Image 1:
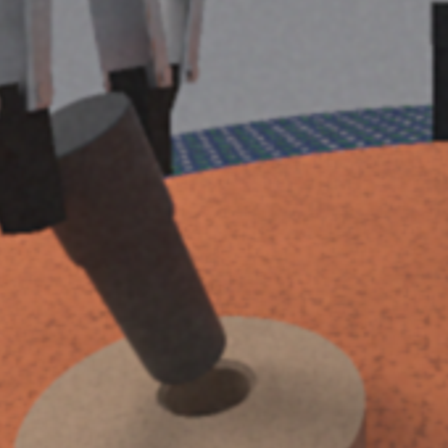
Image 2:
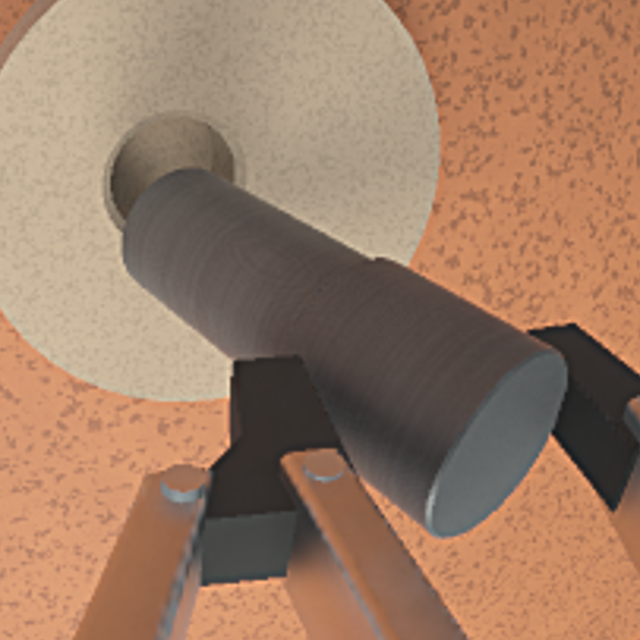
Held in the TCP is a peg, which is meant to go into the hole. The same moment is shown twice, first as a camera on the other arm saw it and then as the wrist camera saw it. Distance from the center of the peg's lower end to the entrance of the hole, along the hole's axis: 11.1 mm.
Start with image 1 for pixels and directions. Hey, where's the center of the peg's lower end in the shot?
(184, 349)
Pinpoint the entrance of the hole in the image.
(206, 386)
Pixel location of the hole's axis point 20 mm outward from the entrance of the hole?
(193, 327)
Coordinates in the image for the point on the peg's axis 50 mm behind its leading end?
(115, 219)
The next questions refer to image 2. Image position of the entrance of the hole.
(176, 182)
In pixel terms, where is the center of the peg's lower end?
(179, 231)
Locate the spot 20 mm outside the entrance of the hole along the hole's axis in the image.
(203, 220)
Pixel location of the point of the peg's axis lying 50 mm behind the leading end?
(362, 354)
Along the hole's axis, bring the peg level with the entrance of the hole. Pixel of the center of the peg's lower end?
(166, 210)
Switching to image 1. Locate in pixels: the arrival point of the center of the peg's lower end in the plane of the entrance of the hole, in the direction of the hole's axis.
(191, 380)
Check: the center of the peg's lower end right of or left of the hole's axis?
left
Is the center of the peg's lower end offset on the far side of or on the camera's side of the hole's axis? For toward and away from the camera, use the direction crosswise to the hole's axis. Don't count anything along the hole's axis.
far side
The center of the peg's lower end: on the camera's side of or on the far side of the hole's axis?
far side
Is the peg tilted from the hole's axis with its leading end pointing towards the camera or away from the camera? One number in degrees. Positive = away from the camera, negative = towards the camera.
15
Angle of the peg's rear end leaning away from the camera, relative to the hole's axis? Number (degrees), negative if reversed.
-15
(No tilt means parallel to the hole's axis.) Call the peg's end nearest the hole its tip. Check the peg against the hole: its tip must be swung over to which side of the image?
Left
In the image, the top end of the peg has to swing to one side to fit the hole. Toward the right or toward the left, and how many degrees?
Toward the right, 11°
